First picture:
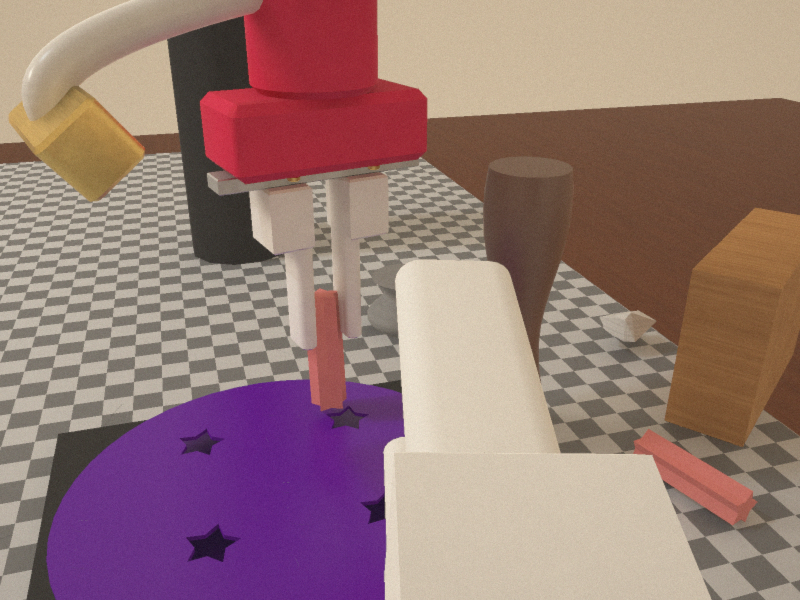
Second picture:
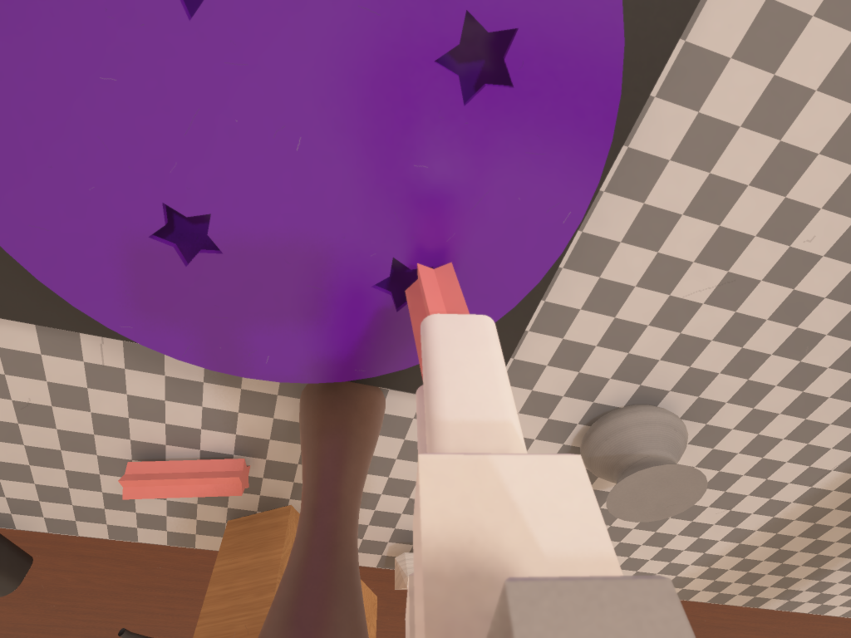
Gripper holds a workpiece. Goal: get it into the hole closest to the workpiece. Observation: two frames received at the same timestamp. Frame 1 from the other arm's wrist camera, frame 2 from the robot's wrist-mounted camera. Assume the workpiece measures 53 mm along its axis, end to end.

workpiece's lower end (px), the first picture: (329, 403)
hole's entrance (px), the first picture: (346, 418)
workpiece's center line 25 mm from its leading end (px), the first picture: (326, 353)
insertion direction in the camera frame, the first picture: [0.00, 0.90, 0.43]
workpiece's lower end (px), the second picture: (432, 282)
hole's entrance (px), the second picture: (405, 285)
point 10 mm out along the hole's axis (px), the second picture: (406, 304)
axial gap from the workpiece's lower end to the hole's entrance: 0.52 cm
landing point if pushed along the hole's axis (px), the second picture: (431, 273)
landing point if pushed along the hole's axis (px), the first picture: (330, 412)
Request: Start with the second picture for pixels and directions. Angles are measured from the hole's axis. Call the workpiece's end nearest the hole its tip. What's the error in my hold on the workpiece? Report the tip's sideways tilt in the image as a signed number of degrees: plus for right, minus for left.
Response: -6°
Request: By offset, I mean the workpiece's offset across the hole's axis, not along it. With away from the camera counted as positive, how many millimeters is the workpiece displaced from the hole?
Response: -3.8 mm
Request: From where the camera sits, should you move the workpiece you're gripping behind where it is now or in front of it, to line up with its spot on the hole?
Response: Behind
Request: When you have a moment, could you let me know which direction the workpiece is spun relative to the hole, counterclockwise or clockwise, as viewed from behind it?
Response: Counterclockwise
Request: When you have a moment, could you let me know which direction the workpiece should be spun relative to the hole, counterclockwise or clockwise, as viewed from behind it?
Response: Clockwise
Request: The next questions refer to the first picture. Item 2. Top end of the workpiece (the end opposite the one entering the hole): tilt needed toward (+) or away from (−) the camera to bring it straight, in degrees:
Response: 6°
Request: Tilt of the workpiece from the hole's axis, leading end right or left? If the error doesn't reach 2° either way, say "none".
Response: none
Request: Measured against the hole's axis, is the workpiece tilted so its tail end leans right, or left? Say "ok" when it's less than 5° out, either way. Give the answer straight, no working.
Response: ok
